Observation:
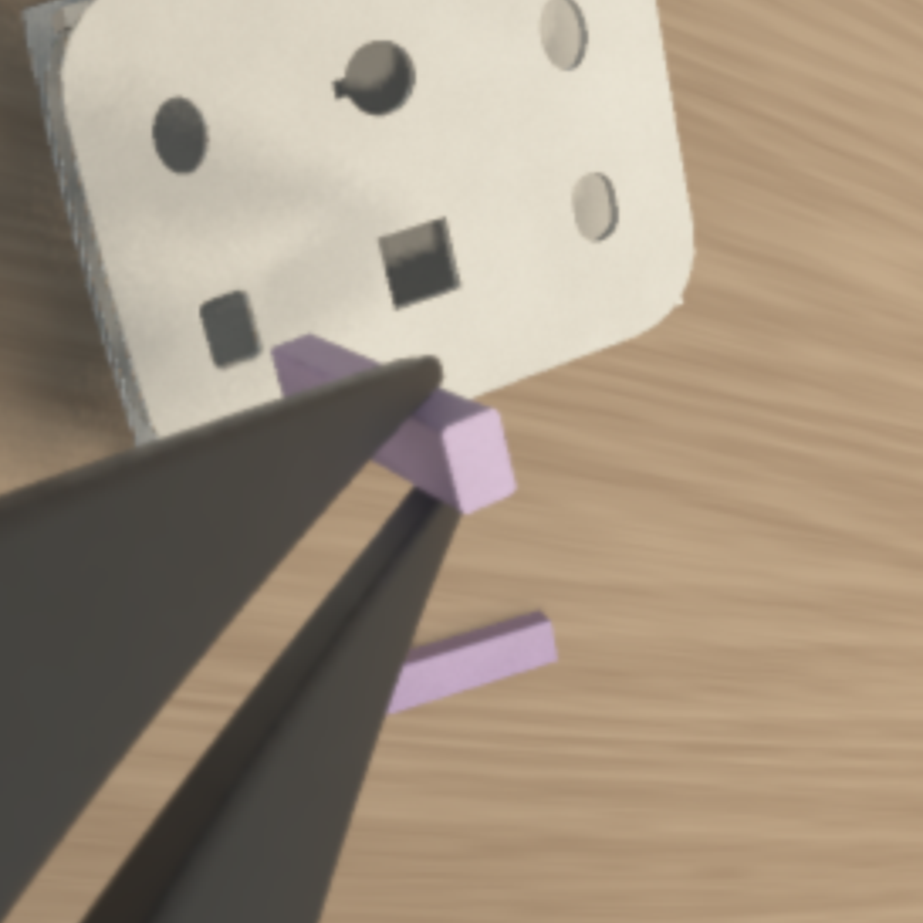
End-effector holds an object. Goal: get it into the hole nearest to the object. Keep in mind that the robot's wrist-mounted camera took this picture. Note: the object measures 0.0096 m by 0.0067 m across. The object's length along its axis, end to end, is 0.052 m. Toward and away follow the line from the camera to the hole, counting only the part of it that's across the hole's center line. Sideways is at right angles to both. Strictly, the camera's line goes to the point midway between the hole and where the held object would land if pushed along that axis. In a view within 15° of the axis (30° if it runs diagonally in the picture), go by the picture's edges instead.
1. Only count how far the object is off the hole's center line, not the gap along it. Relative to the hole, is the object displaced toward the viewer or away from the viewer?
Away from the viewer

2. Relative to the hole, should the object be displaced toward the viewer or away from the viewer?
Toward the viewer

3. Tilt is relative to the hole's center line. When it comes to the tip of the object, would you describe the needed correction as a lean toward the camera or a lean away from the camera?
Away

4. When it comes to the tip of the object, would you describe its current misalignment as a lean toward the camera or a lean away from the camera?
Toward

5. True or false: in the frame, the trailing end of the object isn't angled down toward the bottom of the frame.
True

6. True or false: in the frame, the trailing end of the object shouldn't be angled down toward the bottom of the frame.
False

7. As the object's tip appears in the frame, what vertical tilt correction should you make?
Tip tilted up
